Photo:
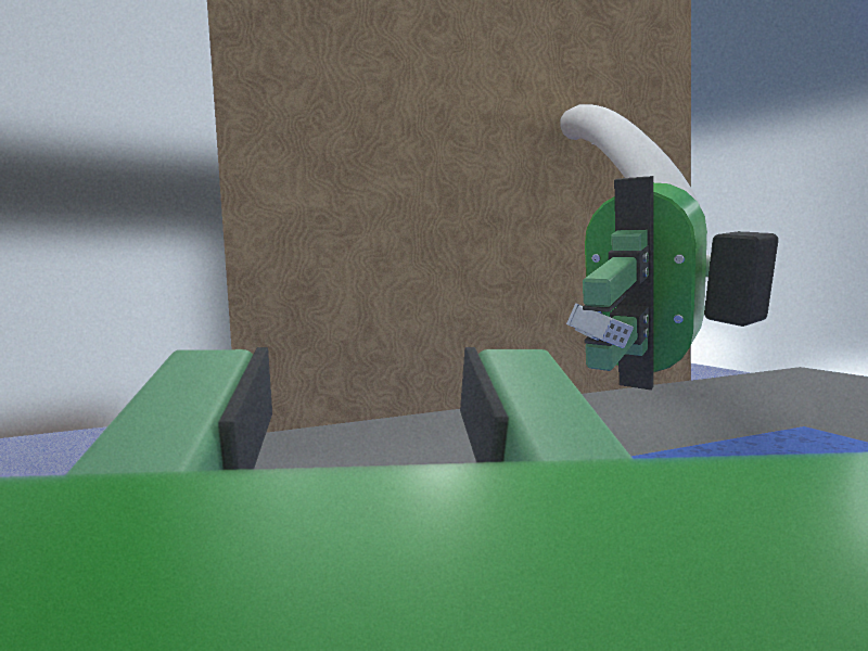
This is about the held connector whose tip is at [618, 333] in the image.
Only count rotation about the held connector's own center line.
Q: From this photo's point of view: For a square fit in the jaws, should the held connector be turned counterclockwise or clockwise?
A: counterclockwise
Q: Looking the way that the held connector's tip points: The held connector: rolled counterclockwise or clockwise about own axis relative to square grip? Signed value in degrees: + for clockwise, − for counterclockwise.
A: -31
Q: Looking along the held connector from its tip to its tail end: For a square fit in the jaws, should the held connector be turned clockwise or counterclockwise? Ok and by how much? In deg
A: counterclockwise, 31 deg
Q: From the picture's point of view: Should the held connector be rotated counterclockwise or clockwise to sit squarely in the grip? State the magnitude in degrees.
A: counterclockwise, 31 deg
